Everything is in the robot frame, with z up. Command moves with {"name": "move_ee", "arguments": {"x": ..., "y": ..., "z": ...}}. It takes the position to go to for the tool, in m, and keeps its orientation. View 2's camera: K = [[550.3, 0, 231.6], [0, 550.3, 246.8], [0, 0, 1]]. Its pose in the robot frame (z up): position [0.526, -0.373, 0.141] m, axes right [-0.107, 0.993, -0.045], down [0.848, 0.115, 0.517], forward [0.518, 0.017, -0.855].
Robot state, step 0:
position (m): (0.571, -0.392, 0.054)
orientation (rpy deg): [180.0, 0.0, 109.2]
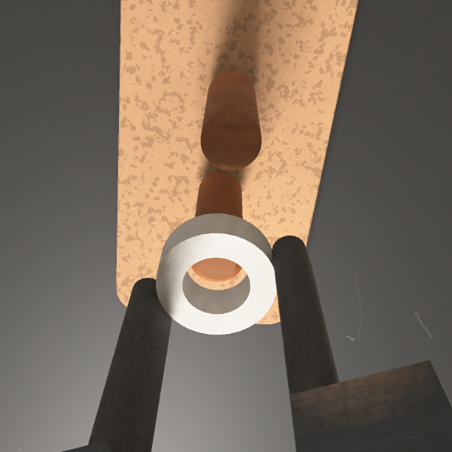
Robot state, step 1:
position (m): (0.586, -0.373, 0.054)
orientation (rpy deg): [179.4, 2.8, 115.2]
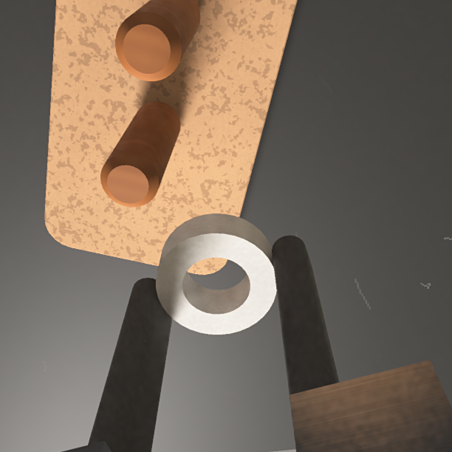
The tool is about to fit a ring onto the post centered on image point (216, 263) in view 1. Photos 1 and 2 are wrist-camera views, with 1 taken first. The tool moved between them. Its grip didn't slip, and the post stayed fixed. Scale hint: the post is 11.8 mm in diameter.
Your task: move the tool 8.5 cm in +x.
{"name": "move_ee", "arguments": {"x": 0.671, "y": -0.373, "z": 0.054}}
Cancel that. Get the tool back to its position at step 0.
{"name": "move_ee", "arguments": {"x": 0.571, "y": -0.392, "z": 0.054}}
